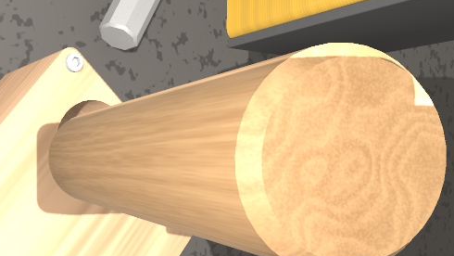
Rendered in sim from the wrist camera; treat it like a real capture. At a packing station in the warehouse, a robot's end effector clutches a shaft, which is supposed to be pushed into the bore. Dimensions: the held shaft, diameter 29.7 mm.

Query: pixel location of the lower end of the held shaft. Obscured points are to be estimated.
(89, 157)
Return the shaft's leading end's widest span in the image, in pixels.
75 px
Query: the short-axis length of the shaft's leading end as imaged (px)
71 px
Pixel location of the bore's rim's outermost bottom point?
(94, 186)
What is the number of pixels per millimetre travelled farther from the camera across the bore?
2.3
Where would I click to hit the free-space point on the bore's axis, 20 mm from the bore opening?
(129, 141)
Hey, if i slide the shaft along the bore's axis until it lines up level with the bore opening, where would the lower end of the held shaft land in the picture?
(77, 157)
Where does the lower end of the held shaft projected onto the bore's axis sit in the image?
(106, 142)
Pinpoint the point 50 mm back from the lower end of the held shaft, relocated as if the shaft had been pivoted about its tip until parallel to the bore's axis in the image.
(208, 157)
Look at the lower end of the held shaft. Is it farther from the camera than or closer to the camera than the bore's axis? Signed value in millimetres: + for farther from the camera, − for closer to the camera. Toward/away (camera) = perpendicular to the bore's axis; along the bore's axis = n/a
-7
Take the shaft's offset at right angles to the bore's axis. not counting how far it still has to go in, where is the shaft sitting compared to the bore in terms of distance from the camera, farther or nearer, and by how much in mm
nearer, 7 mm
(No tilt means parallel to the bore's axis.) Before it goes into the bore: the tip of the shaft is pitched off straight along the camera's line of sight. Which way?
Away from the lens
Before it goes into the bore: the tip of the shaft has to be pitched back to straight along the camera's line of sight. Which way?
Toward the lens
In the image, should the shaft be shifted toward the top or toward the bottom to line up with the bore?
Toward the top
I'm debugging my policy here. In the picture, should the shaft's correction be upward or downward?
Upward
